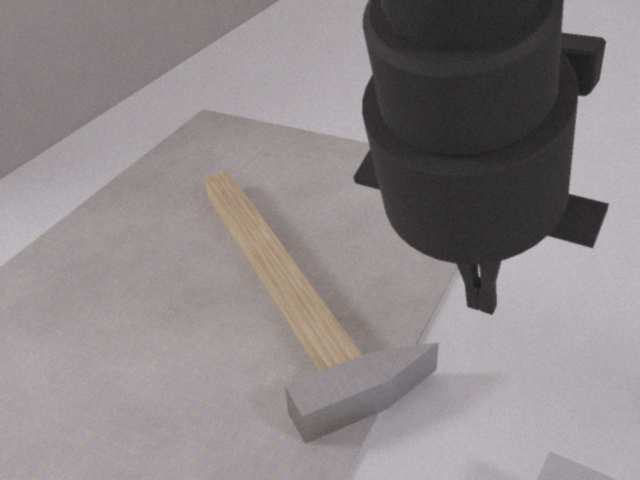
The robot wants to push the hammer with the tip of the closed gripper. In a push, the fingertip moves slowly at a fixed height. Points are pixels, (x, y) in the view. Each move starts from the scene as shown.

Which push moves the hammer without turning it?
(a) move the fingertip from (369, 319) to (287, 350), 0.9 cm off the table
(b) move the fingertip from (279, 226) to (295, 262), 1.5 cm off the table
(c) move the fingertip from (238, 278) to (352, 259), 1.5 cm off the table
(b)

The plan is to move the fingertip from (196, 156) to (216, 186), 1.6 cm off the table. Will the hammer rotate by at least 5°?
No.

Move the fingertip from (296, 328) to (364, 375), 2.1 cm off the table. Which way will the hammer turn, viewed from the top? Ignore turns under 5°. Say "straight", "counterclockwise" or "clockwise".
straight

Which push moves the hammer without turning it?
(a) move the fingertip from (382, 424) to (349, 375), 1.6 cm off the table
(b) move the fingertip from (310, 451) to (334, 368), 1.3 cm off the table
(a)

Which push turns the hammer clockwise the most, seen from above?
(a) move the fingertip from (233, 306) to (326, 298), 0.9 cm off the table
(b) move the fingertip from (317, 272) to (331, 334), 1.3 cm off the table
(a)
